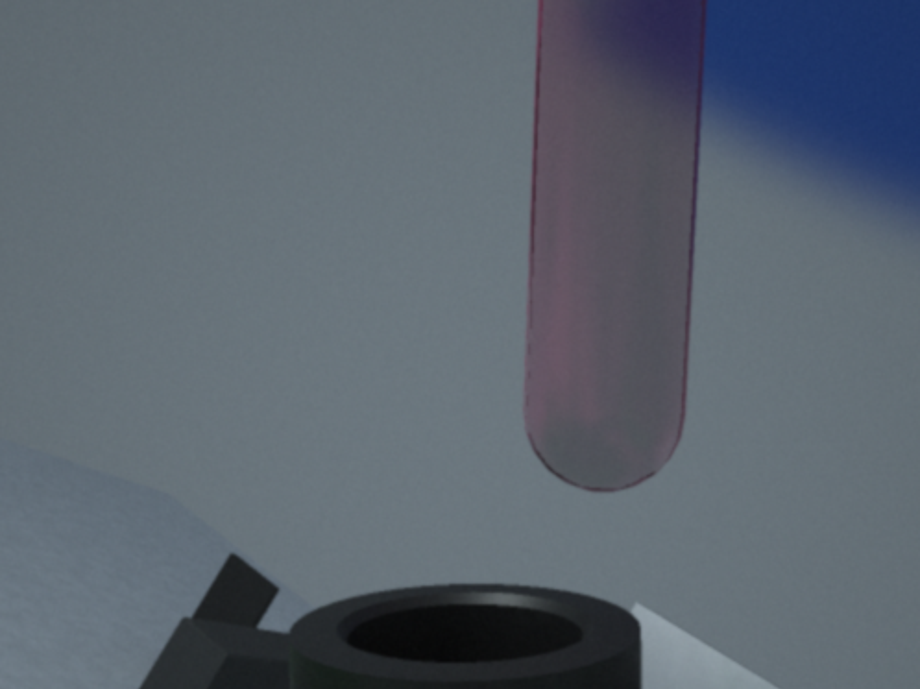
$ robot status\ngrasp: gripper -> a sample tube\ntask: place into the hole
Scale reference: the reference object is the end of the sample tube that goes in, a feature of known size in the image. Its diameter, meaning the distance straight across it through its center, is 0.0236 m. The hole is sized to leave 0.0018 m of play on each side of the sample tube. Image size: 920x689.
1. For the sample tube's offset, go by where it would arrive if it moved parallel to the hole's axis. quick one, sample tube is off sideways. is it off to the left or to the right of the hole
to the right
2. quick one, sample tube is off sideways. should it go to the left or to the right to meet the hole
to the left
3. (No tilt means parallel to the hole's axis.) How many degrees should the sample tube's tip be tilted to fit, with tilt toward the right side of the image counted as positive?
3°
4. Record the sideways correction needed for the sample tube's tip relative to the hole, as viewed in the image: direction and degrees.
Right, 3°
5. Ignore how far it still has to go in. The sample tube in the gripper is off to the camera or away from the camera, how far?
Away from the camera, 29.7 mm.
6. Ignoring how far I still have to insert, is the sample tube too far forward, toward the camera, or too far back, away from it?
It's too far back.
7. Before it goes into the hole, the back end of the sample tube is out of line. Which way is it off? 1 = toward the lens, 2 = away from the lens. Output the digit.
1
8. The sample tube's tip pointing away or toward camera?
away
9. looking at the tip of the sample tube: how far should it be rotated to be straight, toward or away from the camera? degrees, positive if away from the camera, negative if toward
-2°
